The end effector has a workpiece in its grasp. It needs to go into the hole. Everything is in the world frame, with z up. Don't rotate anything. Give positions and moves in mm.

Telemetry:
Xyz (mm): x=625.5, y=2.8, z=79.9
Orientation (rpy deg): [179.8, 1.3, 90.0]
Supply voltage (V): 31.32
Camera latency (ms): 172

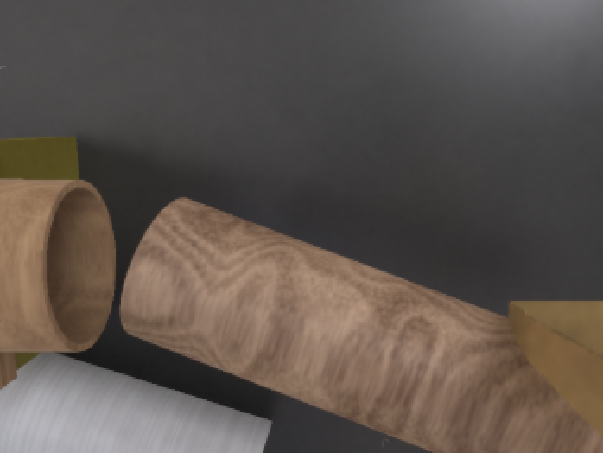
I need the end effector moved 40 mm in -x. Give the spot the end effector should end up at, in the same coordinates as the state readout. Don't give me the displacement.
x=585.5, y=2.8, z=79.9
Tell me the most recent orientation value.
[179.8, 1.3, 90.0]
